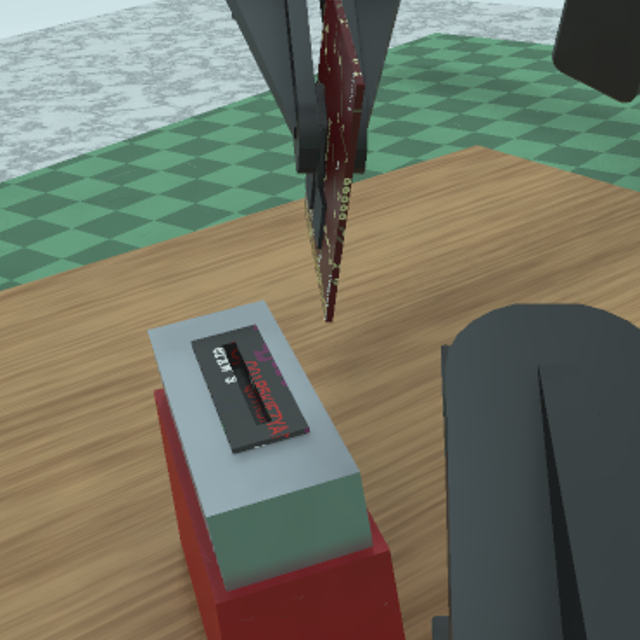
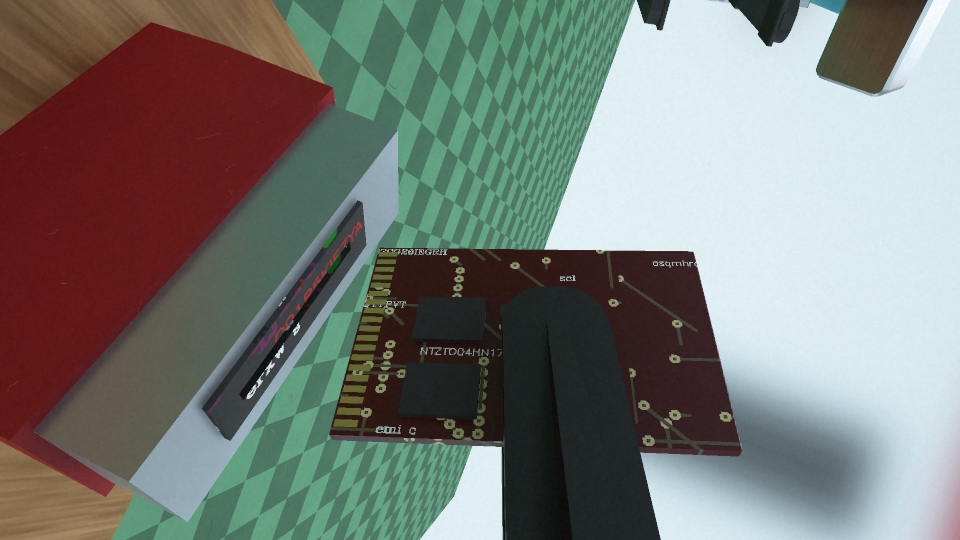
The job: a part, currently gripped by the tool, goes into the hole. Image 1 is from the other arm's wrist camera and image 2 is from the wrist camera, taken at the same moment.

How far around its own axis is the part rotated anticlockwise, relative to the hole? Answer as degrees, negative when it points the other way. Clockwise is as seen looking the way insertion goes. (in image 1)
-8

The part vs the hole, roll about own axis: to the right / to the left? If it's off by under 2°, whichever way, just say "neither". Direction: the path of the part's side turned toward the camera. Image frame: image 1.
Left

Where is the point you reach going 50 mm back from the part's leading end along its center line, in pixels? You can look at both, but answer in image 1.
(340, 70)

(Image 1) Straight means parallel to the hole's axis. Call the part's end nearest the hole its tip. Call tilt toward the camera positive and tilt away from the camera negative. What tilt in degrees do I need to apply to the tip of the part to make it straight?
+19°

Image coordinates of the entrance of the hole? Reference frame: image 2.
(300, 314)

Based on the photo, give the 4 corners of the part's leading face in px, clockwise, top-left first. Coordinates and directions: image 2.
(378, 248), (380, 254), (331, 439), (328, 433)

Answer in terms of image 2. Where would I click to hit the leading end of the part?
(357, 331)

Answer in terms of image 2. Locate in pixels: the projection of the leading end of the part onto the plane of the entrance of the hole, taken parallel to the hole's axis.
(256, 285)

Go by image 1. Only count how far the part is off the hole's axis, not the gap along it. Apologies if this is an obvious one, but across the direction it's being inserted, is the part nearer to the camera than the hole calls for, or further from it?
further

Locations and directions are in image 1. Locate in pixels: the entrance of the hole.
(245, 380)

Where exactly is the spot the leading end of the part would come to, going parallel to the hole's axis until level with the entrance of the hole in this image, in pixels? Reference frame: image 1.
(331, 340)

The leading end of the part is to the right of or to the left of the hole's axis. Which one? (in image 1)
Right

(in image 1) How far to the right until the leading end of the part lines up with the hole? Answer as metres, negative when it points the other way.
-0.0218

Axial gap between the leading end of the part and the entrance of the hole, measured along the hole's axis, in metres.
0.0202 m

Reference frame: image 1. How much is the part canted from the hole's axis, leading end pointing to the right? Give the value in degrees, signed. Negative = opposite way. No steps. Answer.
-12

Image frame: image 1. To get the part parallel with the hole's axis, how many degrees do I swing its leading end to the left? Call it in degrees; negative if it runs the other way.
-12

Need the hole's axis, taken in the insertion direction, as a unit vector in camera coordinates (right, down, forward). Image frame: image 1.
[0.13, 0.84, 0.52]

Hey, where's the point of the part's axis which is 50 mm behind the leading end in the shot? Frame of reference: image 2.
(655, 338)

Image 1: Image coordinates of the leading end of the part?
(317, 263)

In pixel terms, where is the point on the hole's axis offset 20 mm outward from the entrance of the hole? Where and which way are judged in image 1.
(226, 302)

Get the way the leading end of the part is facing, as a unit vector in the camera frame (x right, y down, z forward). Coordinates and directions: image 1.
[-0.14, 0.67, 0.73]

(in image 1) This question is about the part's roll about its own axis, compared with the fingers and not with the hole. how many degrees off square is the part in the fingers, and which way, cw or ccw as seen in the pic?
3° ccw

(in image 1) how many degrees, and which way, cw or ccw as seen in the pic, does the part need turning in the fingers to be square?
3° cw
